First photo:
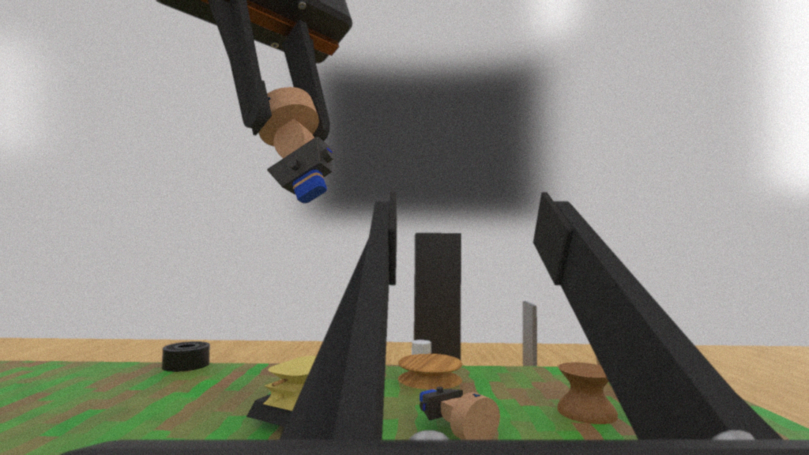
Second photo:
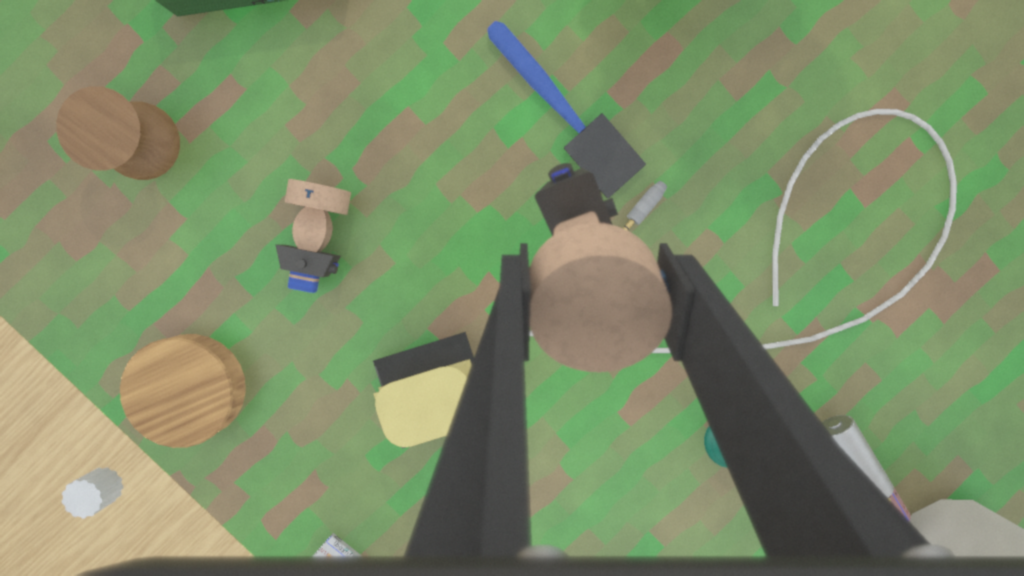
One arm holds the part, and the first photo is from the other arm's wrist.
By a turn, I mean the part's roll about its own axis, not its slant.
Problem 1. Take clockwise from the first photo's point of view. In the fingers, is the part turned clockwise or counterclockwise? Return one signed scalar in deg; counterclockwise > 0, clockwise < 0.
-24
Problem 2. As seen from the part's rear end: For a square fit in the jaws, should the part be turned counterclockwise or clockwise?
clockwise
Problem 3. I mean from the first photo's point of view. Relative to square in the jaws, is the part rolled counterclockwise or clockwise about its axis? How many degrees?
clockwise, 24°
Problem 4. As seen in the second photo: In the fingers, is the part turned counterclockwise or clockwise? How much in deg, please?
counterclockwise, 24°
